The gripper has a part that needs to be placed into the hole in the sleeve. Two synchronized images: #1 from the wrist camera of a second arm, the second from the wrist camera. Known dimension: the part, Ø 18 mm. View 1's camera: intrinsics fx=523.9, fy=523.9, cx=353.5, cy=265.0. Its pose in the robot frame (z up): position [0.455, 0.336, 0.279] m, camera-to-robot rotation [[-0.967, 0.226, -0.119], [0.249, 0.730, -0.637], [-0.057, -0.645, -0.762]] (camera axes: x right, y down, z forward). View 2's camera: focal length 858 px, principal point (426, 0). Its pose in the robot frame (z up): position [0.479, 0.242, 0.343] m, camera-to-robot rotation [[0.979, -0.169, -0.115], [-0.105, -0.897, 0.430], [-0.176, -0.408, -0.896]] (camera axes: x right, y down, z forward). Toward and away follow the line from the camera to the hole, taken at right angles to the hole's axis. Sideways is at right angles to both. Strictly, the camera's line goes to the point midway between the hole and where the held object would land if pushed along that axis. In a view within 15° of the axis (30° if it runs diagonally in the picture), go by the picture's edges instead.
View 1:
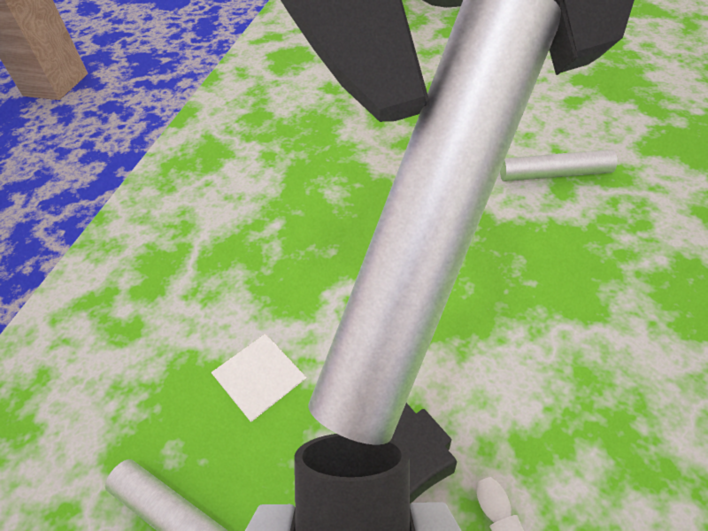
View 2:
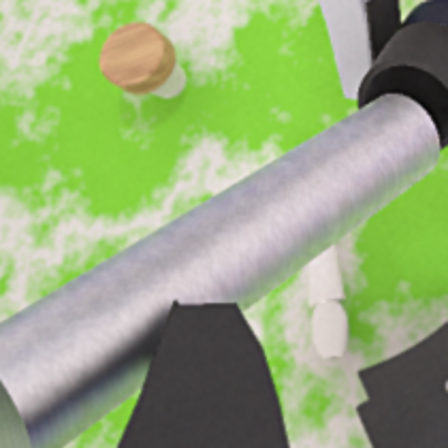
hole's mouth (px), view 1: (351, 454)
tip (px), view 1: (350, 419)
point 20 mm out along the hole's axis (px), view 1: (350, 353)
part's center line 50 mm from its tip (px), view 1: (443, 184)
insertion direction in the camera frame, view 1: [0.01, 1.00, 0.06]
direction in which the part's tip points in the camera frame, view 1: [-0.35, 0.93, 0.11]
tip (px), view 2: (403, 135)
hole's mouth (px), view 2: (409, 108)
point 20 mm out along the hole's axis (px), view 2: (379, 160)
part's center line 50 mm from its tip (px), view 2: (207, 266)
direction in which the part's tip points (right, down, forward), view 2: [0.59, -0.29, 0.75]
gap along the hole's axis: 5.9 mm
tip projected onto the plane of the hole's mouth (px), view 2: (411, 120)
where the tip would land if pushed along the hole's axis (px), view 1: (350, 448)
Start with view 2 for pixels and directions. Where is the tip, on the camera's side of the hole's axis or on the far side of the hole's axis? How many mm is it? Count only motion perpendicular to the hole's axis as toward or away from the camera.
far side, 2.4 mm
